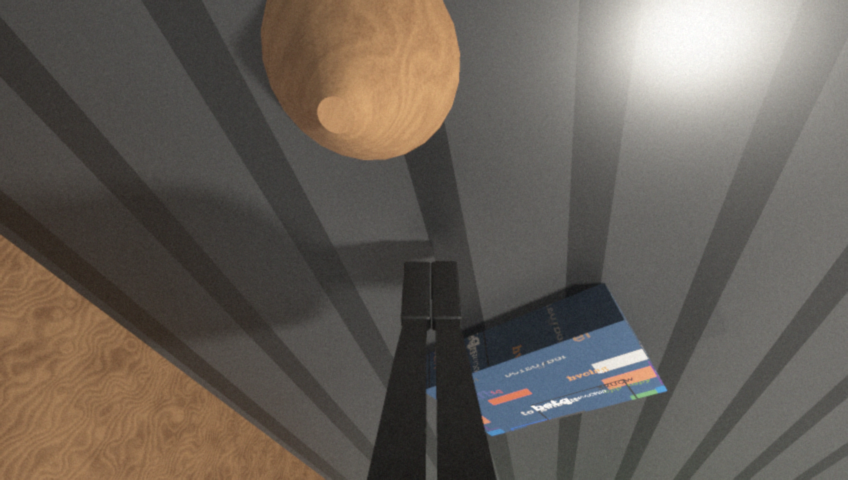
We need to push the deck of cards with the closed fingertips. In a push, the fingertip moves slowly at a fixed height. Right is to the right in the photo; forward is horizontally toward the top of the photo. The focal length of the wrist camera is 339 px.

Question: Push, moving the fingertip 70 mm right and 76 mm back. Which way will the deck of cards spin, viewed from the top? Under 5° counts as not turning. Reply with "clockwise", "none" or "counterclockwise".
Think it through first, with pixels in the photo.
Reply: The push goes from [430, 268] to [564, 373].
In the photo, it goes mostly right.
The center of mass is at [538, 372].
The push's line passes above the center of mass.
Pushing right, above the center of mass, turns it clockwise.
Answer: clockwise
